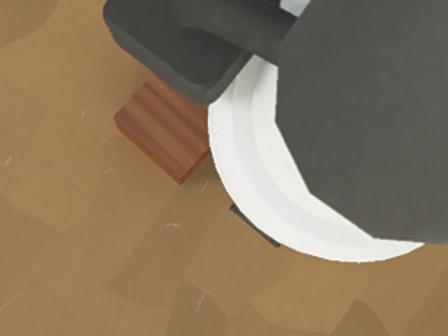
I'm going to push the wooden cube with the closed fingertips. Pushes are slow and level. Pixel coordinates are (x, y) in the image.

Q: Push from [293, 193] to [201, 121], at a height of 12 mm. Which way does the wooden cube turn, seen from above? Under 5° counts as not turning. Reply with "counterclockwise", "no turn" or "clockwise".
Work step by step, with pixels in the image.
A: In the image, it goes mostly left.
The center of mass is at [177, 120].
The push's line passes above the center of mass.
Pushing left, above the center of mass, turns it counterclockwise.
Answer: counterclockwise
